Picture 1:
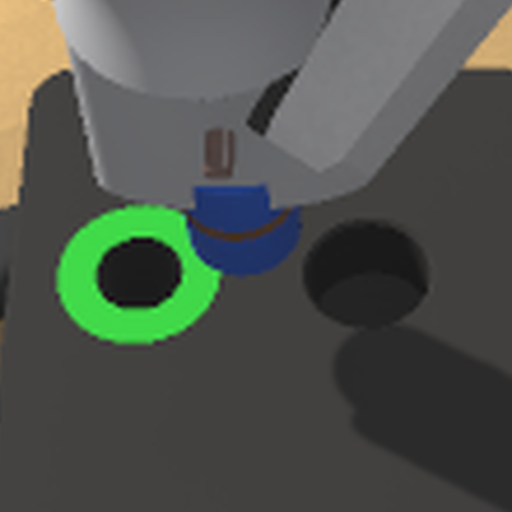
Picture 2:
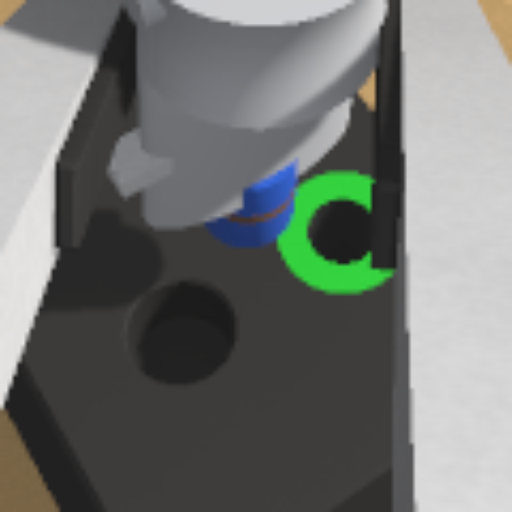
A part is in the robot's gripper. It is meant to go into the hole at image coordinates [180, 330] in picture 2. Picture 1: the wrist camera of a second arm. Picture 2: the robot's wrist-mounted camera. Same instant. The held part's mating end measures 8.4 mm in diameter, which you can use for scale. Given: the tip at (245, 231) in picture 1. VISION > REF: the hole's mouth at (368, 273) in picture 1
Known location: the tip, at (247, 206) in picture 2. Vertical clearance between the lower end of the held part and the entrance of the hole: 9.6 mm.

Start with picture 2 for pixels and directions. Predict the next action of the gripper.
Move the part 6.4 mm left and 6.4 mm towards the camera. Then slide it straight in.
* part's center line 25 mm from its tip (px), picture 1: (210, 18)
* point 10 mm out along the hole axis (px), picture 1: (363, 199)
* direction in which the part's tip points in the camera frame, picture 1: [0.03, 0.62, 0.79]
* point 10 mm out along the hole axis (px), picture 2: (175, 277)
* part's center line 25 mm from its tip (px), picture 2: (255, 45)
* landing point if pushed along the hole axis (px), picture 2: (247, 259)
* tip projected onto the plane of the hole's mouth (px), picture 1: (254, 301)
